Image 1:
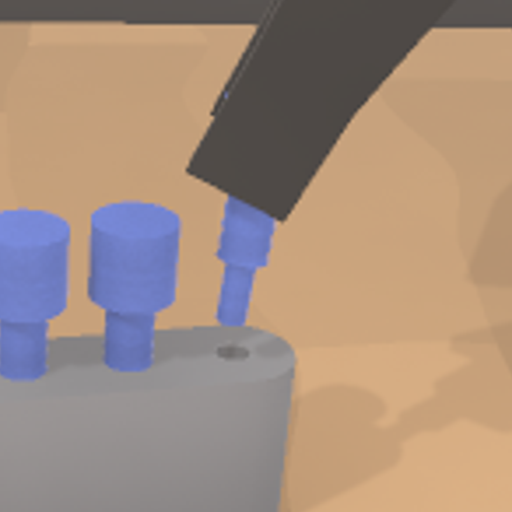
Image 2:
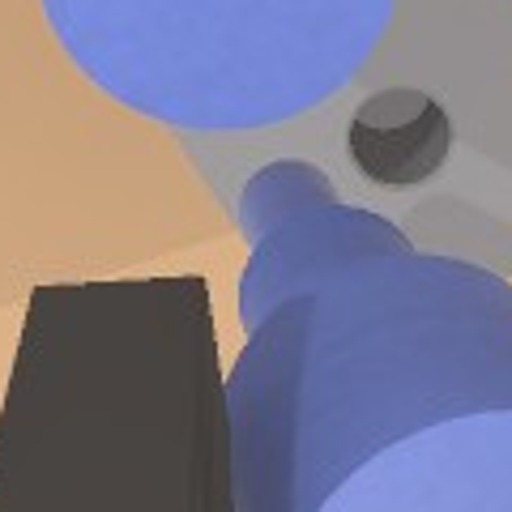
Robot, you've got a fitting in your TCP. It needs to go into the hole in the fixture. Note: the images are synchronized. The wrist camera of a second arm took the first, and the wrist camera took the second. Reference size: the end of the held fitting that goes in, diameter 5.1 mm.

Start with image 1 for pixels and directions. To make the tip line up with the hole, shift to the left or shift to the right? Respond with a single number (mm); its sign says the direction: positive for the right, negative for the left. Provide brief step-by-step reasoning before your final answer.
Tip at [230, 321], hole at [232, 351]
Gap along the axis ≈ 9.6 mm
Pushed straight in, it lands at [226, 369]
Its miss has a component of 4.3 px to the left
Scale that way ≈ 5.82 px/mm
Offset = 4.3 / 5.82 = 0.7 mm
Final answer: 0.7
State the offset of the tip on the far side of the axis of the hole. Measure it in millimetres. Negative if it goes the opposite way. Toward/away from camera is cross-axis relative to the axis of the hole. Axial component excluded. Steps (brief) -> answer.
Image 1: tip at [230, 321], hole at [232, 351]
Image 2: tip at [286, 203], hole at [400, 138]
Let g be the gap along the axis, d the offset away from image 1's camera, and s the offset to the right in image 1
s ≈ -0.7 mm
In image 1 it looks 5.1 mm out along the axis: 0.87 g + 0.49 d = 5.1
In image 2 it looks -6.6 mm across the axis (right is positive): 1.0 d - 0.08 s = -6.6
Solving: g = 9.6 mm, d = -6.7 mm
Final answer: -6.7
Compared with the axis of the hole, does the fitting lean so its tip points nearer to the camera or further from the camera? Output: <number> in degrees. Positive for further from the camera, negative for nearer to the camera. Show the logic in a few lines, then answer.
If it were straight, the fitting would be seen about 62° from end-on
It's seen about 70° from end-on
Its tail end leans 70 - 62 = 8° further from the camera, so its tip points nearer to the camera
Final answer: -8
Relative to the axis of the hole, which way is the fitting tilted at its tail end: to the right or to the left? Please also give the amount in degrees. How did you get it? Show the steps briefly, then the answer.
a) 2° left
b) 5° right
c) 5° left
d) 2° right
Tip at [230, 321]
10 mm back along its center line: [240, 266]
If it were straight, that would be at [235, 268]
The difference has a component of 5.3 px to the right
At about 6.06 px/mm, that's 5.3 / 6.06 = 0.9 mm
Its tail end leans asin(0.9 / 10) = 5° that way, so its tip points to the left
Final answer: b
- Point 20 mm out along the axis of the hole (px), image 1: [241, 249]
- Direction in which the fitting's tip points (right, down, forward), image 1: [-0.10, 0.93, 0.34]
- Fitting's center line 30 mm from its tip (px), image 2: [428, 483]
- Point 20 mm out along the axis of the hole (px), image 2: [434, 260]
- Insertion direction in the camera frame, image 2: [-0.15, -0.32, 0.93]
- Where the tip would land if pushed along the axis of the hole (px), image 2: [281, 149]
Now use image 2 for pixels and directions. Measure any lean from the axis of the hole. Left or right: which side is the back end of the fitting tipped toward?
Right
